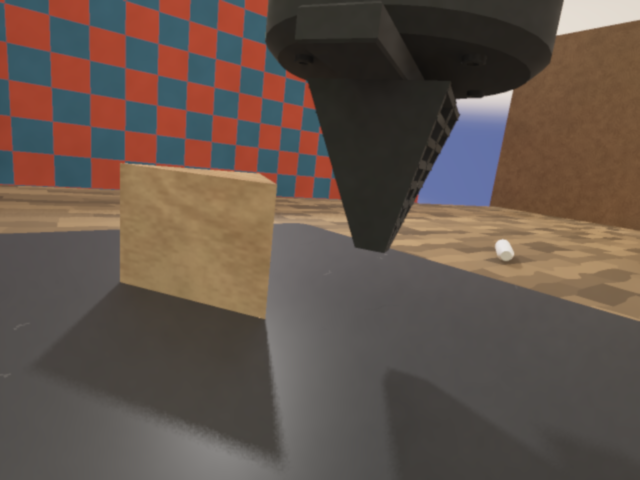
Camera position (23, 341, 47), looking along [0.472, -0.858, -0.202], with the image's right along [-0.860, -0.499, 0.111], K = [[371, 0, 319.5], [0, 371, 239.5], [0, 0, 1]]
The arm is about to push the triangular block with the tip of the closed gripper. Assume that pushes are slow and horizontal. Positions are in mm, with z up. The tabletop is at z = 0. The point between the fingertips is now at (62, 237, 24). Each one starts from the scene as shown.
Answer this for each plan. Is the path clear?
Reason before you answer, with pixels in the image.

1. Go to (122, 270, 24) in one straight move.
Path of the gripper's tip: (371, 248) to (145, 223)
Height above the table: 24 mm to 24 mm
After 18 mm, a finger hits the triangular block at (275, 184).
Answer: No

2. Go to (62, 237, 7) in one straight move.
Path of the gripper's tip: (371, 248) to (364, 301)
Height above the table: 24 mm to 7 mm
Nothing is in the way.
Answer: Yes
